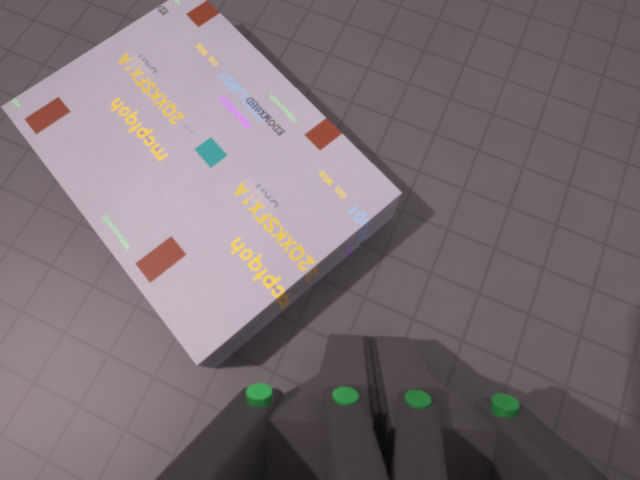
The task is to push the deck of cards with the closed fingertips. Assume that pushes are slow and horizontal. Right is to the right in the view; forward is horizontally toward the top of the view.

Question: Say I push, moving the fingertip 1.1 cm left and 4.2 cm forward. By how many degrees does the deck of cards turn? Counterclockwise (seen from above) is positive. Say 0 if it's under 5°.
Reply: 14
